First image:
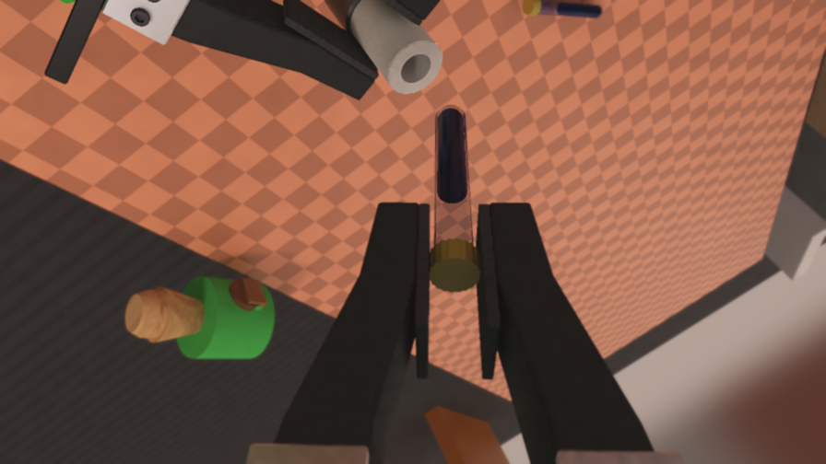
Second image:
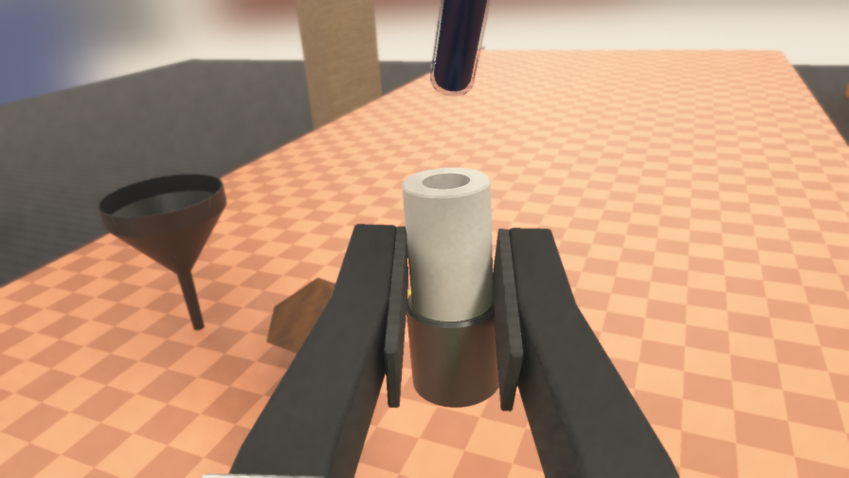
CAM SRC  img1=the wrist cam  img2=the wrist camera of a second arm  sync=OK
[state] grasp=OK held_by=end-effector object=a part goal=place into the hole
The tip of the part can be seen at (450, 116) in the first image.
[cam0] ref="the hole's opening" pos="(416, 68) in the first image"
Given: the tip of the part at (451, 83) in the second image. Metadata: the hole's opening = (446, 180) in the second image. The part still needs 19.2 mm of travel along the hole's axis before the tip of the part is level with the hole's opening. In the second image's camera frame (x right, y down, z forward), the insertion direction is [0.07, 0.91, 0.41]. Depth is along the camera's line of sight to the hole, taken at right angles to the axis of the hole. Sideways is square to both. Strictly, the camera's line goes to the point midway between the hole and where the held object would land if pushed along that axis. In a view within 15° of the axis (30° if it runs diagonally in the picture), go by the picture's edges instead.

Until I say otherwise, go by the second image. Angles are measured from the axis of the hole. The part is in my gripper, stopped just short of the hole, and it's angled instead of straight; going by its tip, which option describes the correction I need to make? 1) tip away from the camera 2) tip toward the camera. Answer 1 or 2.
2

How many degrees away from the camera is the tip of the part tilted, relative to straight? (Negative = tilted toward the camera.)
29°

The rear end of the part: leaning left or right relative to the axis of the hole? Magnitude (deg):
Right, 10°

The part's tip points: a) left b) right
a

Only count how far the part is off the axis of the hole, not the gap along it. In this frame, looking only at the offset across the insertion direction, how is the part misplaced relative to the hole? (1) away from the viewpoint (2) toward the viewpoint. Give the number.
1

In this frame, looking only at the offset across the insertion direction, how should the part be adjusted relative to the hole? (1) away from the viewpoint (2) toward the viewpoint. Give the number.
2

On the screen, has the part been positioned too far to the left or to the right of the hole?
It has been positioned too far to the right.

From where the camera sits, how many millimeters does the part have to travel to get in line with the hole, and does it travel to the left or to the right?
2 mm, to the left
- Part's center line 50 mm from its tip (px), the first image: (453, 235)
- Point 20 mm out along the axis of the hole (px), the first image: (447, 109)
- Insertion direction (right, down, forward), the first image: [-0.45, -0.73, 0.52]
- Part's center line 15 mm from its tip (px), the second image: (462, 16)
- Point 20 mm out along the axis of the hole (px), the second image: (440, 83)
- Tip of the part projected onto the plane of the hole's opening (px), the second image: (455, 174)
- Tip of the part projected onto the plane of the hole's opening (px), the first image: (420, 78)
